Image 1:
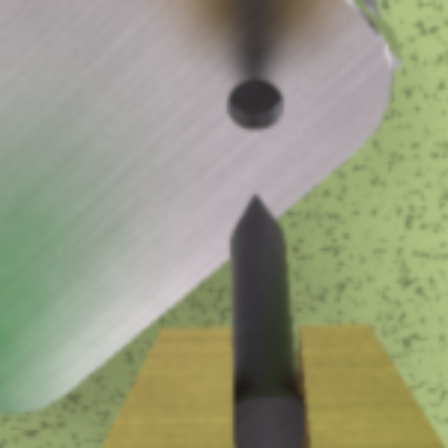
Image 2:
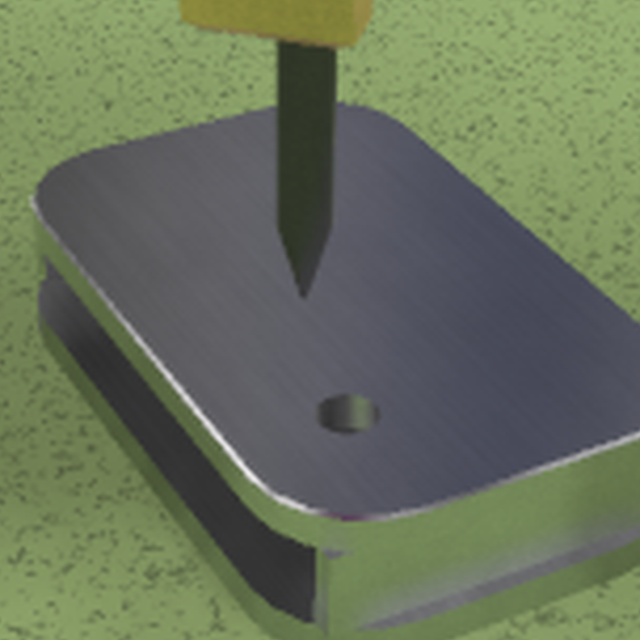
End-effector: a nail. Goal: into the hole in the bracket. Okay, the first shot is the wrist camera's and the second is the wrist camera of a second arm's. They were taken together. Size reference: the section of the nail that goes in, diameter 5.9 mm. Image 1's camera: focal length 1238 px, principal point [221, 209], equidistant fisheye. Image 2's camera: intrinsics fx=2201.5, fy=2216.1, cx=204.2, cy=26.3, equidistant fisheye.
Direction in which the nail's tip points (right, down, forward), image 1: [0.00, -0.52, 0.86]
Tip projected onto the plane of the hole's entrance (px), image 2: [302, 405]
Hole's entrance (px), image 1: [255, 105]
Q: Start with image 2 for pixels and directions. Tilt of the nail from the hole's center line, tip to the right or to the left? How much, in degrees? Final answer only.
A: 0°
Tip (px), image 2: [303, 295]
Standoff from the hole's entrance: 14 mm
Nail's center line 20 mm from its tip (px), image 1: [261, 299]
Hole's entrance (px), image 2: [347, 414]
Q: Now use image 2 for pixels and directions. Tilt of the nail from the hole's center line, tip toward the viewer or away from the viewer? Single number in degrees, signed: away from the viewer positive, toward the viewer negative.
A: 1
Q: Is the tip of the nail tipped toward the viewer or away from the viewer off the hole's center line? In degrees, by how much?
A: 1° away
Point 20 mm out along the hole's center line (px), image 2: [351, 251]
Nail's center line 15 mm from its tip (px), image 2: [305, 169]
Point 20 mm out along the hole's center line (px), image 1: [257, 188]
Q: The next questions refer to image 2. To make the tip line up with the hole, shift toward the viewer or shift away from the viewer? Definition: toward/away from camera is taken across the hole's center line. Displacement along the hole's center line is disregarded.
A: Toward
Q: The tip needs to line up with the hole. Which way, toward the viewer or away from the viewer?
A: Toward
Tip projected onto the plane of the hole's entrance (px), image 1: [254, 140]
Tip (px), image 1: [255, 197]
